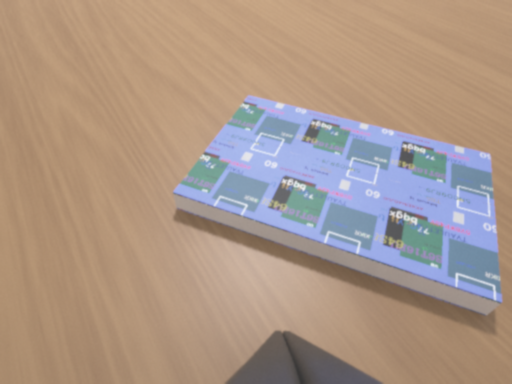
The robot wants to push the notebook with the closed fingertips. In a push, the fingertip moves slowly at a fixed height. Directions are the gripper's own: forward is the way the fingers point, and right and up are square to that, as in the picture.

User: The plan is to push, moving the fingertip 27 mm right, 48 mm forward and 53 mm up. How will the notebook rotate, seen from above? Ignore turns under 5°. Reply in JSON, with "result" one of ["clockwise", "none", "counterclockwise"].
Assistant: {"result": "none"}
